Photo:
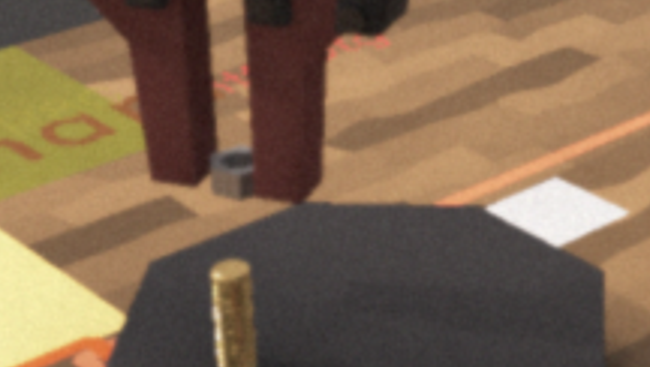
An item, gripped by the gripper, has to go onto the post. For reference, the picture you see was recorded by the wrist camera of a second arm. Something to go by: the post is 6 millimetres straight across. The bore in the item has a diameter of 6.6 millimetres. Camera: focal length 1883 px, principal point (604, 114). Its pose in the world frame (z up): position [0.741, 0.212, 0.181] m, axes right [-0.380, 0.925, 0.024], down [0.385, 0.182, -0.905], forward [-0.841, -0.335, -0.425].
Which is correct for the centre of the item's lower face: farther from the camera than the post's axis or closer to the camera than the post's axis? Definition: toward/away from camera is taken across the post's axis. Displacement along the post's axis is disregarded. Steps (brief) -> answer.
Bottom at (241, 186), post at (230, 268)
Gap along the axis ≈ 1.5 mm
Pushed straight on, it lands at (242, 194)
Its miss has a component of 72.5 px farther from the camera
Scale that way ≈ 2.92 px/mm
Offset = 72.5 / 2.92 = 24.8 mm
Final answer: Farther
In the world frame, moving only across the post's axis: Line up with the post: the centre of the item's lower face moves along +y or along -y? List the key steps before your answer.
Move right ≈ -2.6 mm, along [-0.56, 0.83, 0.00]
Move farther from the camera ≈ -24.8 mm, along [-0.83, -0.56, 0.00]
y: -2.6 × 0.83 + -24.8 × -0.56 = 11.7 mm
Final answer: +y
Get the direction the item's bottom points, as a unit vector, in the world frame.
[0.00, 0.00, -1.00]
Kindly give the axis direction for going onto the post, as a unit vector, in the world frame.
[0.00, 0.00, -1.00]
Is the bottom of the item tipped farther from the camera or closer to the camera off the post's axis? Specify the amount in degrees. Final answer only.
0°
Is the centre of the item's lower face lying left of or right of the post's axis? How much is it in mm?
2.6 mm right
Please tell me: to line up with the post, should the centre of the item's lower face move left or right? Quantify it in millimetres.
2.6 mm left
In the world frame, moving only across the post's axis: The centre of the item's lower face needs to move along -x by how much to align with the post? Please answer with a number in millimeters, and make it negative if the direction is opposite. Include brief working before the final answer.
Move right ≈ -2.6 mm, along [-0.56, 0.83, 0.00]
Move farther from the camera ≈ -24.8 mm, along [-0.83, -0.56, 0.00]
x: -2.6 × -0.56 + -24.8 × -0.83 = 22.0 mm
Final answer: -22.0
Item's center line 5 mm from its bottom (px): (239, 160)
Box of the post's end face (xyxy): [212, 259, 249, 277]
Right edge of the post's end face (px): (249, 267)
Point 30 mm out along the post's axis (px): (218, 95)
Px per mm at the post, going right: 6.5
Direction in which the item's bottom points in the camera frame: [-0.02, 0.90, 0.43]
